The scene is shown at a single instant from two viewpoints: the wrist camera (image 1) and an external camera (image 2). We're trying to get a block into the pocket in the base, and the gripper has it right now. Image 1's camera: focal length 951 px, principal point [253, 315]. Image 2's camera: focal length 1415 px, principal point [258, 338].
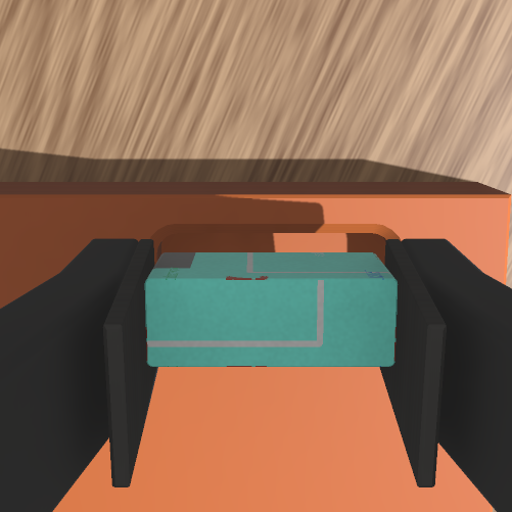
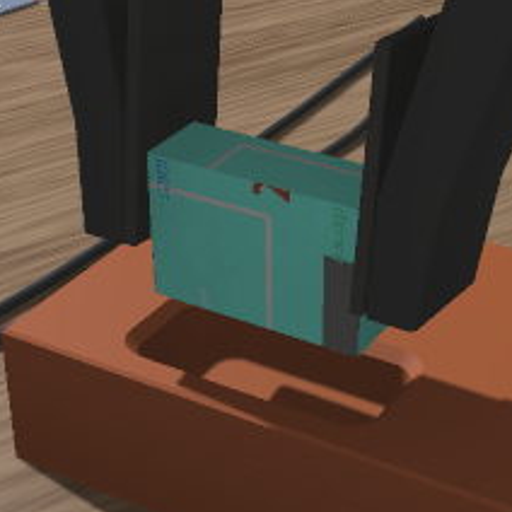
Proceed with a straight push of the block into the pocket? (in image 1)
Yes. It's lined up and straight, so push it straight in.
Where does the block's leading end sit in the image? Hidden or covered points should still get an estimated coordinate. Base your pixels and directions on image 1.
[268, 290]
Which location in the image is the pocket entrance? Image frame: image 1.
[274, 288]
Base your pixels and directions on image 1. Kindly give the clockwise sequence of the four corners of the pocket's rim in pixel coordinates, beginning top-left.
[155, 234], [394, 234], [391, 340], [157, 340]
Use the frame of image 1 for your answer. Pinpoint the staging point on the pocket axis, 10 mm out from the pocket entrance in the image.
[275, 299]
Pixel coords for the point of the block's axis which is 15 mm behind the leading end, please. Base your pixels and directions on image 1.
[270, 309]
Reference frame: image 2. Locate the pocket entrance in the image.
[271, 352]
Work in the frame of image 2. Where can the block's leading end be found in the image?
[273, 304]
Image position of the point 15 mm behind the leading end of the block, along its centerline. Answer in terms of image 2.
[273, 220]
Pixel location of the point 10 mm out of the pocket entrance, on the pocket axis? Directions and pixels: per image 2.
[271, 300]
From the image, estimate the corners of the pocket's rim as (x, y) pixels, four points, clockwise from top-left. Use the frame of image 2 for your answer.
[127, 343], [193, 290], [418, 361], [361, 424]
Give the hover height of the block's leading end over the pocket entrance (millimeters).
10.4
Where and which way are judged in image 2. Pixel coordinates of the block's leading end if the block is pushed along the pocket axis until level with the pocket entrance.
[273, 359]
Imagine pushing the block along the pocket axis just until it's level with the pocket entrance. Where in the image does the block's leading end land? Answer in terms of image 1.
[267, 279]
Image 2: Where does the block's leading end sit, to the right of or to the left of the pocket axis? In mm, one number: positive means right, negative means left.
0.3
